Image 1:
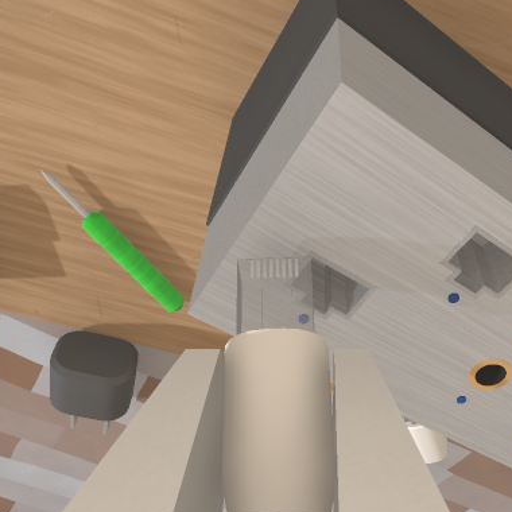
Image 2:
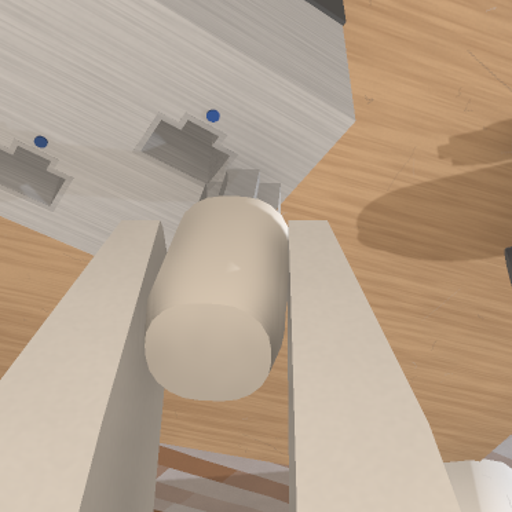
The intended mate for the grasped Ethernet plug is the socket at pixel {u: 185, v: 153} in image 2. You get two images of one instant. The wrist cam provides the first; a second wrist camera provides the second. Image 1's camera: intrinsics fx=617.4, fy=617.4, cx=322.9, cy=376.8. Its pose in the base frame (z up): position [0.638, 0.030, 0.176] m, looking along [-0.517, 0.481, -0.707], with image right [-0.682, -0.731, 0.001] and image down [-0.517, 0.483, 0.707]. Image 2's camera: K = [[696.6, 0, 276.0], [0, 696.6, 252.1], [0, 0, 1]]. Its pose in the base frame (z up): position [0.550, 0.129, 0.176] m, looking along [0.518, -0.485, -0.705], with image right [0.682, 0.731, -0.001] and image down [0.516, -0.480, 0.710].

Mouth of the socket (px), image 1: [330, 287]
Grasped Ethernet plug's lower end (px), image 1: [275, 269]
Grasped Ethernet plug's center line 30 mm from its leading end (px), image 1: [278, 442]
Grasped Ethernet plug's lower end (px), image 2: [244, 201]
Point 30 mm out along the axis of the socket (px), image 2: [163, 299]
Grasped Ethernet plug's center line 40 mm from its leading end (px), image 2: [209, 345]
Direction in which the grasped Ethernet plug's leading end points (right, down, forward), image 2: [0.05, -0.45, 0.89]
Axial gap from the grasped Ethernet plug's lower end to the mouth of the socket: 3.9 mm
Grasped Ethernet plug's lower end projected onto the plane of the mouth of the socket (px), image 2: [244, 185]
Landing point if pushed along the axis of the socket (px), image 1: [276, 255]
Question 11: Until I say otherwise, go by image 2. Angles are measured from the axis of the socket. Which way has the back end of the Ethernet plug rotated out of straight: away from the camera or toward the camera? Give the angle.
Toward the camera, 18°
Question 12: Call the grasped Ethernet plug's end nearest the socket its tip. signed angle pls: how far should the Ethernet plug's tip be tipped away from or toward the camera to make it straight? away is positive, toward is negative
-18°
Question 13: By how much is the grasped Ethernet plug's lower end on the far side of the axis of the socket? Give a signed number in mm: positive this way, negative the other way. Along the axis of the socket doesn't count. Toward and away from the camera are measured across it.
+5.1
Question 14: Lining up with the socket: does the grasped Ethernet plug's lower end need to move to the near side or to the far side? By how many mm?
Near side, 5.1 mm
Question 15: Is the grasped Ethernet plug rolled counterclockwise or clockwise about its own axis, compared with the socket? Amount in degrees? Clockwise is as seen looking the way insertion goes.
Counterclockwise, 34°
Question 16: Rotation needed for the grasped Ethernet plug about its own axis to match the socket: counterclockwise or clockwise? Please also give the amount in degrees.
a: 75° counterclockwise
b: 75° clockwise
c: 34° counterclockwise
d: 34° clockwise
d
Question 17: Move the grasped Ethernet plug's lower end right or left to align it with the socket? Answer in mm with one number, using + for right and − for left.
-9.8
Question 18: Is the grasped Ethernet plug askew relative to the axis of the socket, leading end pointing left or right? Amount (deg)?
Right, 5°
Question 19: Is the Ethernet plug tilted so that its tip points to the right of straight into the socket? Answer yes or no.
yes
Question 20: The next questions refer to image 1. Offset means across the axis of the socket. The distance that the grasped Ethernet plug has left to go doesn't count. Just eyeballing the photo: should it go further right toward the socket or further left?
It should go further right.
